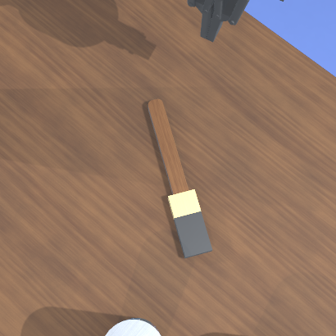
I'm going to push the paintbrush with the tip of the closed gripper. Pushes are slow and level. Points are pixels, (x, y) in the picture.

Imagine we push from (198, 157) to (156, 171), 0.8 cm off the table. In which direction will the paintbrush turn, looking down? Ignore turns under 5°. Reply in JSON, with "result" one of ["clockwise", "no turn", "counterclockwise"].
{"result": "counterclockwise"}
